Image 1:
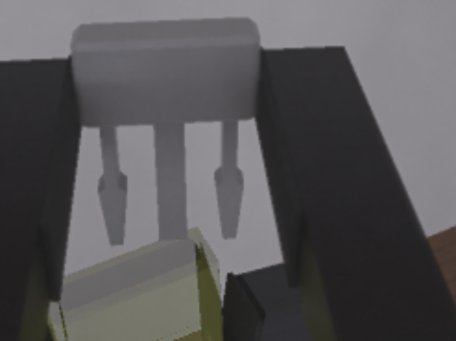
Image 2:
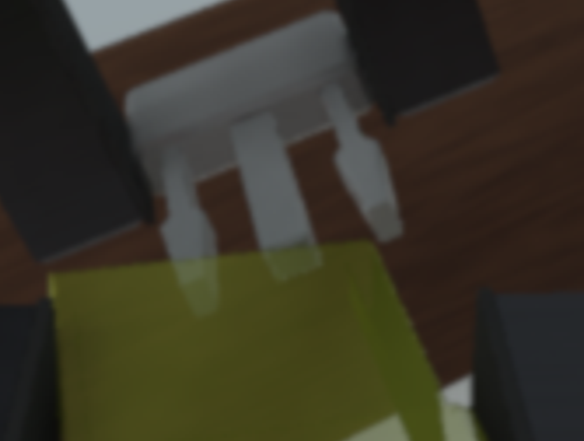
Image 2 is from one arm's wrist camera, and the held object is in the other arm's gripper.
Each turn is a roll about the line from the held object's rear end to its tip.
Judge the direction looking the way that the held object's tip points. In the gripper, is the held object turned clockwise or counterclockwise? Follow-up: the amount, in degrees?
0°
